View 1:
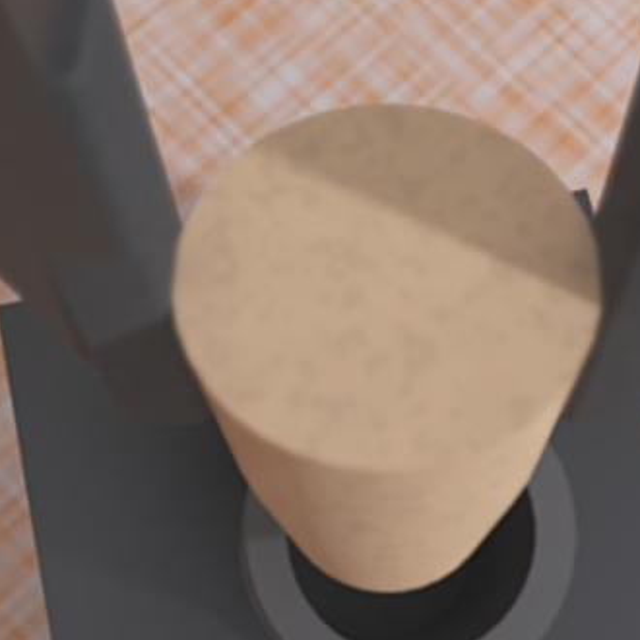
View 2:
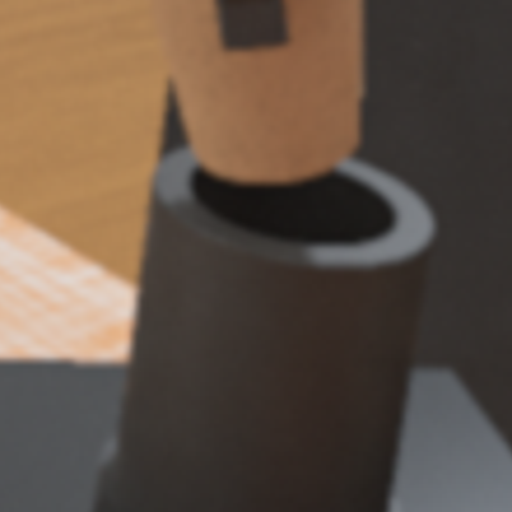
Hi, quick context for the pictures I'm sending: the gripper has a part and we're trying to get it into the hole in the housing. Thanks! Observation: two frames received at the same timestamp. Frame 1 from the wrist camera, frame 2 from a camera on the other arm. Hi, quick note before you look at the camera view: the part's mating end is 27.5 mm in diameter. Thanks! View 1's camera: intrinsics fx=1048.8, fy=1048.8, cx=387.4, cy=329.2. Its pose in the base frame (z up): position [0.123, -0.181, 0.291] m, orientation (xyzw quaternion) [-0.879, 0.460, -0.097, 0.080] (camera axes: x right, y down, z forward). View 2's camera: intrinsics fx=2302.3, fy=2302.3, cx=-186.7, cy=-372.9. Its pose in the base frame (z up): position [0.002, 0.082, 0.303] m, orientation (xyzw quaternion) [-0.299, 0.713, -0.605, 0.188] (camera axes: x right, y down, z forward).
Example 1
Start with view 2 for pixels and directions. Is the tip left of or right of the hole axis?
left
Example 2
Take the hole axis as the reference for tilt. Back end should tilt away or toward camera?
away
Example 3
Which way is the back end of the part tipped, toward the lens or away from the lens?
Toward the lens
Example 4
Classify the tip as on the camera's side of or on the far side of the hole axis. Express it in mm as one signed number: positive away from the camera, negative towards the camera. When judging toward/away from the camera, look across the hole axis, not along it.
-4.3
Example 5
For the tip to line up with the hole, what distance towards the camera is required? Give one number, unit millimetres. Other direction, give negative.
-4.3
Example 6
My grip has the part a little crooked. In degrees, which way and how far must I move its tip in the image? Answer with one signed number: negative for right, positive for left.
14°
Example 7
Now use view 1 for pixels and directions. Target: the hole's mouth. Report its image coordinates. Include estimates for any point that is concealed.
(412, 528)
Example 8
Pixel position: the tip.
(387, 486)
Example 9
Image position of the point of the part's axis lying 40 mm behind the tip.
(387, 293)
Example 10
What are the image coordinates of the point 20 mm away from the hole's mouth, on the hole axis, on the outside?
(437, 518)
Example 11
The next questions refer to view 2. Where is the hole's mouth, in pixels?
(292, 198)
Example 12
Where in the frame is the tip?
(275, 140)
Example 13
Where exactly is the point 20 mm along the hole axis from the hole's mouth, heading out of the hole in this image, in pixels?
(312, 60)
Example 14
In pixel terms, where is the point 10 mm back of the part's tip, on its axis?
(265, 72)
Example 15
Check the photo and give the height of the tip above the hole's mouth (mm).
9.6 mm
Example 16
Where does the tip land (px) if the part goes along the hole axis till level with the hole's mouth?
(265, 206)
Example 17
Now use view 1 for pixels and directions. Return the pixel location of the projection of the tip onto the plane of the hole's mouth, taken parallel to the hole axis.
(379, 493)
